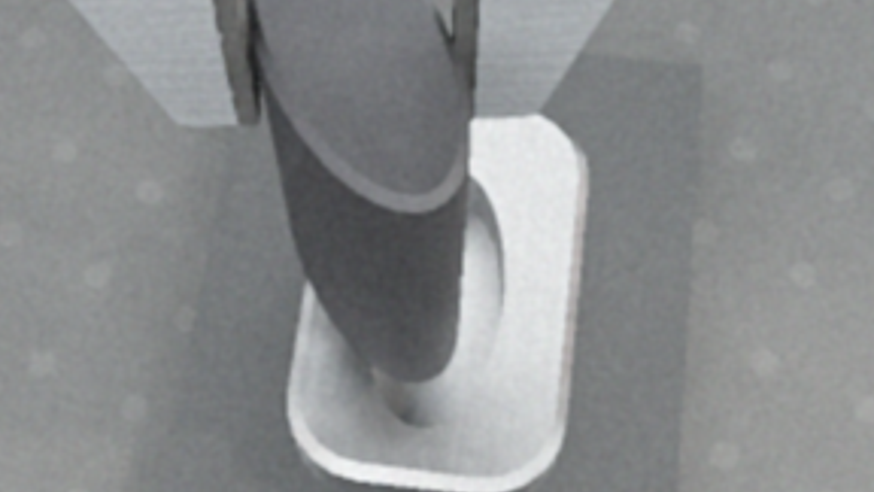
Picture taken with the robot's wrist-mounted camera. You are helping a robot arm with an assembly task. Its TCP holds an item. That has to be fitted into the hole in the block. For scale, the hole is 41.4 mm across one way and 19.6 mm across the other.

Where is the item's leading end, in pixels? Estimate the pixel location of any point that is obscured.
[371, 254]
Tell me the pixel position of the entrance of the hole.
[436, 292]
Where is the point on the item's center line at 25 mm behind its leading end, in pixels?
[364, 165]
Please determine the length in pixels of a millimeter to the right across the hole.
6.9
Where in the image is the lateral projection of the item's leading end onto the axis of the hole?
[437, 262]
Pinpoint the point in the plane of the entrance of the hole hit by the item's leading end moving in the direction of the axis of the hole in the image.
[374, 285]
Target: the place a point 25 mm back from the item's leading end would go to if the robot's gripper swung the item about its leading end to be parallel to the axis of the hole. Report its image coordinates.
[365, 166]
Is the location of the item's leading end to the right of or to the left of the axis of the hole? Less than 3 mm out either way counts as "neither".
left
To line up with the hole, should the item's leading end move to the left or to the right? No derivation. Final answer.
right
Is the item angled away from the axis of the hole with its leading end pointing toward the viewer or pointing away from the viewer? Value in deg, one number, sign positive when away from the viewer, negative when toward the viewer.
0
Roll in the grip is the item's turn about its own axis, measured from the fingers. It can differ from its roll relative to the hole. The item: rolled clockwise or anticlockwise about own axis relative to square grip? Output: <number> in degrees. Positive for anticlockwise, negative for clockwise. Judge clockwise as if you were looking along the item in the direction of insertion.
22
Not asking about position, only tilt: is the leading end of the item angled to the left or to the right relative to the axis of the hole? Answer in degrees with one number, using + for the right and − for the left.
0
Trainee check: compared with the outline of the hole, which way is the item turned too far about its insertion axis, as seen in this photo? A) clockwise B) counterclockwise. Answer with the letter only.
B
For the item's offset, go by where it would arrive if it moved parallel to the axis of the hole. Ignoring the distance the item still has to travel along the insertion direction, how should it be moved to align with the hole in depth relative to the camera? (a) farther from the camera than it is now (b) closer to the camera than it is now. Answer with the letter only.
b
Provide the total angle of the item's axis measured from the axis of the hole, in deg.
0
